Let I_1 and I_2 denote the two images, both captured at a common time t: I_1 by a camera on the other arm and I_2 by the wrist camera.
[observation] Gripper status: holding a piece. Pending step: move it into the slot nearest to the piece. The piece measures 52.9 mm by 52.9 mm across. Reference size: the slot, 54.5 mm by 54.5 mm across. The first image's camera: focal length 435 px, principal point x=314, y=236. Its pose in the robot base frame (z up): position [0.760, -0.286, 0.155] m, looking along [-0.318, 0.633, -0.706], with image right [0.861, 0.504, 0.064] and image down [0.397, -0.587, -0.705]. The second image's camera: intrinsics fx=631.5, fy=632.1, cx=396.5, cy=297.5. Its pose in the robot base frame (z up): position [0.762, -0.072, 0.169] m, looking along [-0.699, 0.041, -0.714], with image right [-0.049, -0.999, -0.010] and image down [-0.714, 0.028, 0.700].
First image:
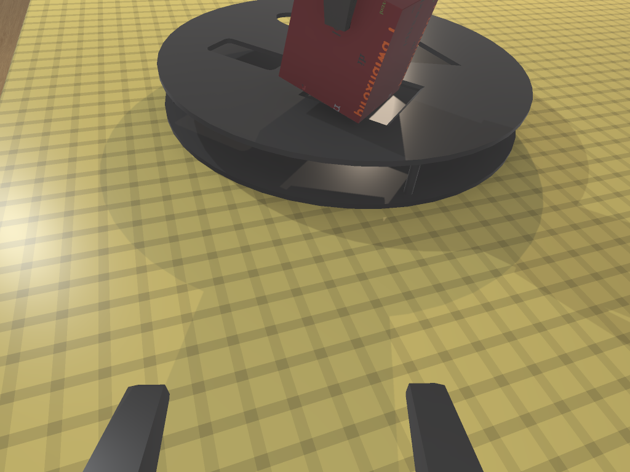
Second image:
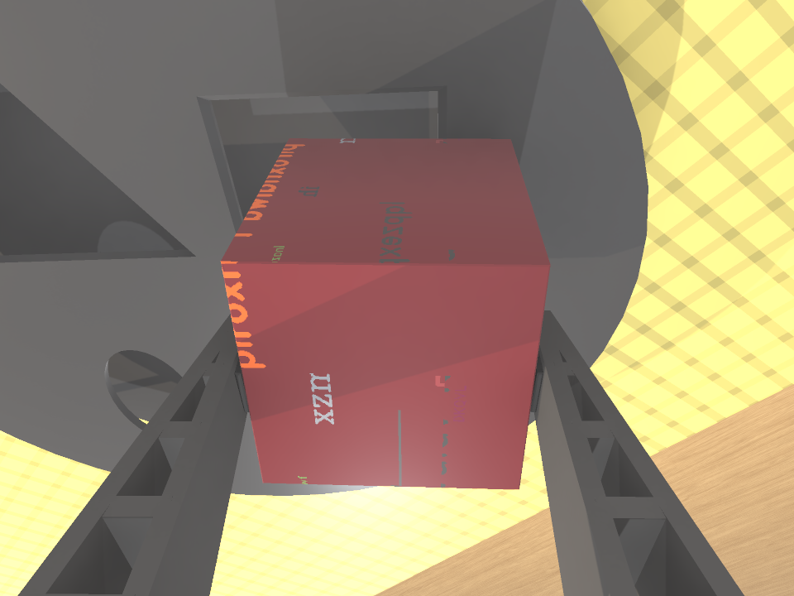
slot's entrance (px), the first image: x=363, y=90
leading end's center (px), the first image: x=341, y=83
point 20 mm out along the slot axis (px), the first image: x=368, y=58
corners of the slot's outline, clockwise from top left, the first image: x=302, y=94, x=345, y=63, x=420, y=86, x=386, y=123
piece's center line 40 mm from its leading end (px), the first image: x=363, y=14
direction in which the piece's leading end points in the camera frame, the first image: [-0.24, 0.63, 0.74]
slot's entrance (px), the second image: x=335, y=195
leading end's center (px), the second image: x=400, y=236
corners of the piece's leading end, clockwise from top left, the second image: x=289, y=138, x=510, y=138, x=494, y=321, x=308, y=318
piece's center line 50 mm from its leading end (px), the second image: x=389, y=356
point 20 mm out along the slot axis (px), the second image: x=328, y=243
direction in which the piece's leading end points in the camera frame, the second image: [0.04, -0.55, 0.84]
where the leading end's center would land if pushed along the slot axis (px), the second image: x=400, y=217
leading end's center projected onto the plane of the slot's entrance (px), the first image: x=339, y=97

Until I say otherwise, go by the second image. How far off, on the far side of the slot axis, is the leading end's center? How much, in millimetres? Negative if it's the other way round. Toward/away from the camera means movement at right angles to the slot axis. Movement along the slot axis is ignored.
+5.4

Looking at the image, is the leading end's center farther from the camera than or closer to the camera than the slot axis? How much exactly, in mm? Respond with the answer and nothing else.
farther, 5.4 mm

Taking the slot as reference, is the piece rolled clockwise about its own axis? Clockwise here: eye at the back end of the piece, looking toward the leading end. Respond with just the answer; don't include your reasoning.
yes

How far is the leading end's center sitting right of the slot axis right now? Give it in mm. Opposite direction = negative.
+17.8

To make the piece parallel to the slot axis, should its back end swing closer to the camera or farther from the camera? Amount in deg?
farther, 11.0 degrees

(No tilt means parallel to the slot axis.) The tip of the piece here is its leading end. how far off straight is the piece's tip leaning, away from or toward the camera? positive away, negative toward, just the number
+11.0°

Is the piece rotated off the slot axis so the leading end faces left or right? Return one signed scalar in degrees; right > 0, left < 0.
+3.0
